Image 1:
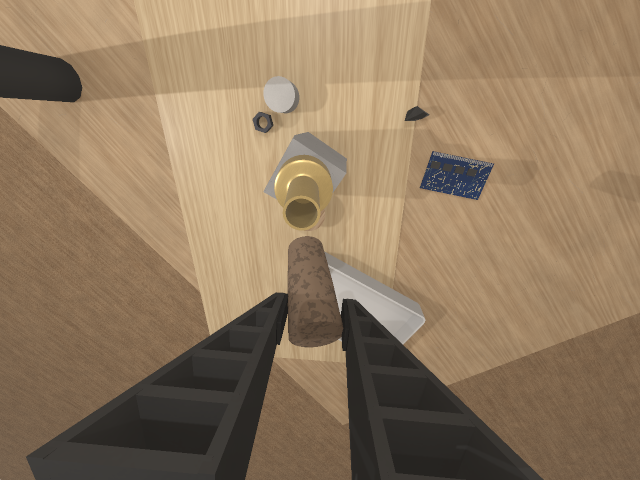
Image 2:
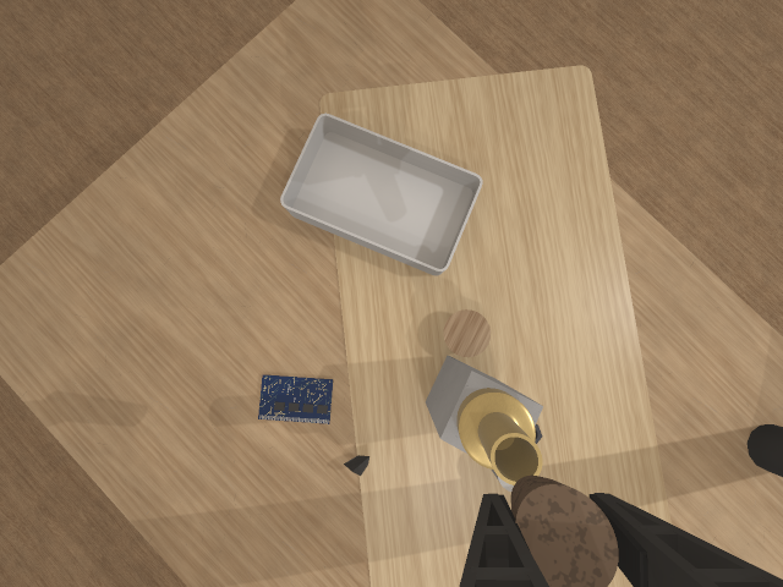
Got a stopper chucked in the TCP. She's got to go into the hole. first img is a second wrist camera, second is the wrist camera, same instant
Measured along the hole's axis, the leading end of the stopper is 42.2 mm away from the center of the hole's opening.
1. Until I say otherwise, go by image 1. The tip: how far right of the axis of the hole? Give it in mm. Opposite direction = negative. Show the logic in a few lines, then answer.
Tip at (305,248), hole at (301,213)
Gap along the axis ≈ 42.2 mm
Pushed straight in, it lands at (307,214)
Its miss has a component of 5.5 px right
Scale that way ≈ 1.6 px/mm
Offset = 5.5 / 1.6 = 3.4 mm
=> 3.4
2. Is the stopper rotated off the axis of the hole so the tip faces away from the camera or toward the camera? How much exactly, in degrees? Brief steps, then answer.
Tip at (305,248)
30 mm back along its center line: (312,302)
If it were straight, that would be at (304,288)
The difference has a component of 16.2 px away from the camera
At about 1.97 px/mm, that's 16.2 / 1.97 = 8.2 mm
Its rear end leans asin(8.2 / 30) = 16° that way, so its tip points toward the camera
=> Toward, 16°
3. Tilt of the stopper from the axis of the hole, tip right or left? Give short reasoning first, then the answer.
Tip at (305,248)
30 mm back along its center line: (312,302)
If it were straight, that would be at (304,288)
The difference has a component of 9.7 px right
At about 2.53 px/mm, that's 9.7 / 2.53 = 3.8 mm
Its rear end leans asin(3.8 / 30) = 7° that way, so its tip points left
=> Left
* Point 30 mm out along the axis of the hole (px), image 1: (299,236)
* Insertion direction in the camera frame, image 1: [-0.03, -0.48, 0.88]
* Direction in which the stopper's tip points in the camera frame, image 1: [-0.13, -0.71, 0.70]
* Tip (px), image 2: (536,503)
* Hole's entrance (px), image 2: (516,459)
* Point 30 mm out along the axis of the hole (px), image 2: (536,488)
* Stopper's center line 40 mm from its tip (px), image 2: (561,533)
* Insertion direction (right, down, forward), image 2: [0.13, 0.14, 0.98]
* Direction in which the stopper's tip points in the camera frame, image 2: [0.26, 0.40, 0.88]
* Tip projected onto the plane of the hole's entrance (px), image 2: (508,458)
